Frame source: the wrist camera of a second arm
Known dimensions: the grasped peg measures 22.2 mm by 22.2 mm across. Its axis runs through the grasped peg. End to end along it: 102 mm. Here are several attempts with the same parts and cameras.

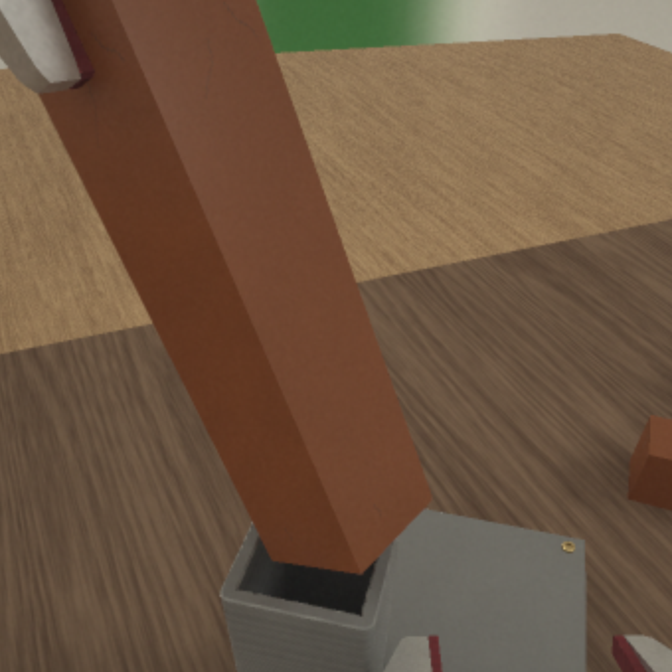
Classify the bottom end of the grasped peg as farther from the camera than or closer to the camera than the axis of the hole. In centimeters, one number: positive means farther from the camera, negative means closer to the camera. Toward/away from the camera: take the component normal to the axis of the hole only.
0.0
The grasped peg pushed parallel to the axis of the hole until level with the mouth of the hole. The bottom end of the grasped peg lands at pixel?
(351, 551)

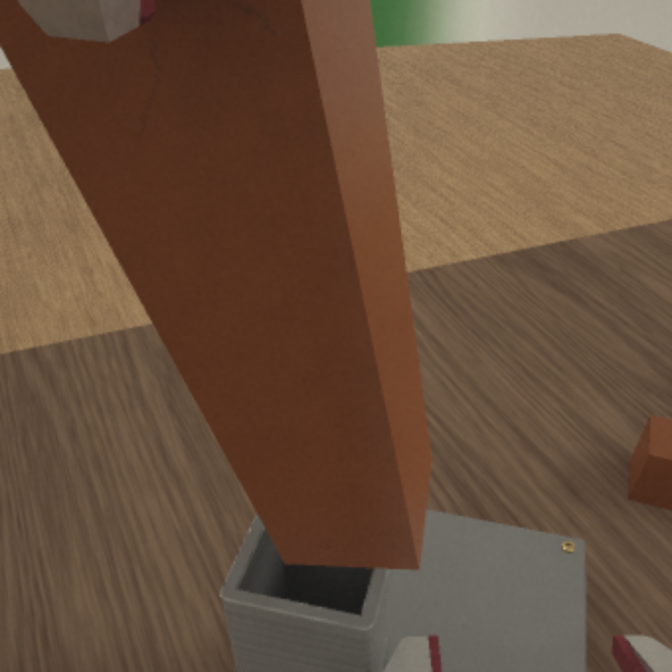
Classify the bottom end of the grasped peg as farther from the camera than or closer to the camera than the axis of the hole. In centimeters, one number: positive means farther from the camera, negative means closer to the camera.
-0.2
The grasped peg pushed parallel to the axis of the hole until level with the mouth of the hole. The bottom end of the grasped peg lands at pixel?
(358, 562)

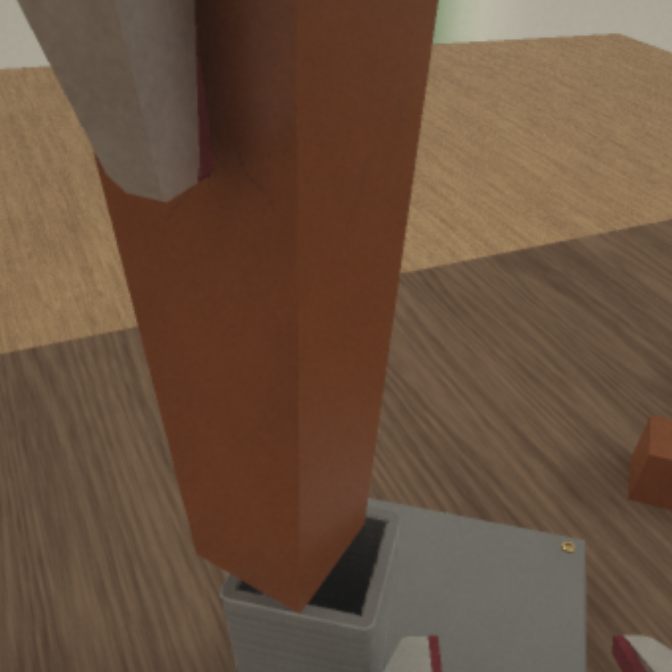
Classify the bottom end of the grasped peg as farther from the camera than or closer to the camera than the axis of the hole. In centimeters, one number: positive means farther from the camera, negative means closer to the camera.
0.2
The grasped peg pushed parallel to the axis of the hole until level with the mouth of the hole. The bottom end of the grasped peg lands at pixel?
(283, 546)

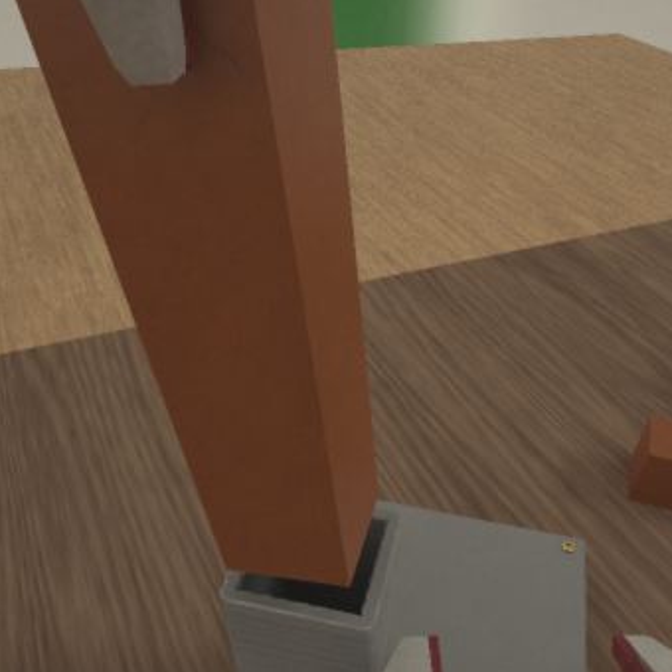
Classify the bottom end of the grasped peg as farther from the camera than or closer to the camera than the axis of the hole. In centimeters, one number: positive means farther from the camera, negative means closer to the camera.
0.1
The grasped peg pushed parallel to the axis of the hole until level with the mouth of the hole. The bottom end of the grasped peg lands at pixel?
(307, 549)

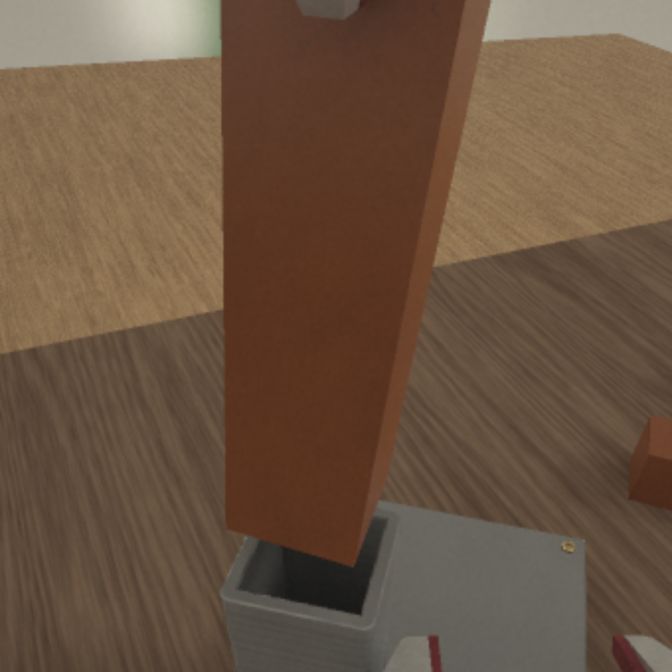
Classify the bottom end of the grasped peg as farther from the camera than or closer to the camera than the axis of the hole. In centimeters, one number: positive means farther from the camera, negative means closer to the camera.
0.2
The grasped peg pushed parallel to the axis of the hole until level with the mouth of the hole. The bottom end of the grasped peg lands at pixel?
(312, 543)

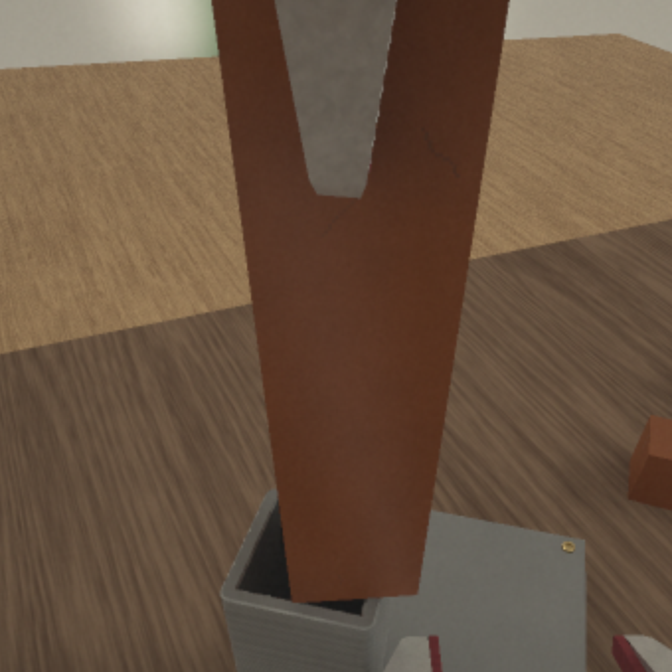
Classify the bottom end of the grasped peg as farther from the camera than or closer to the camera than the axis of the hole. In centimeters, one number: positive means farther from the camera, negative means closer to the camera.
0.0
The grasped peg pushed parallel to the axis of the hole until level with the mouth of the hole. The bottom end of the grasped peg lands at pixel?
(351, 551)
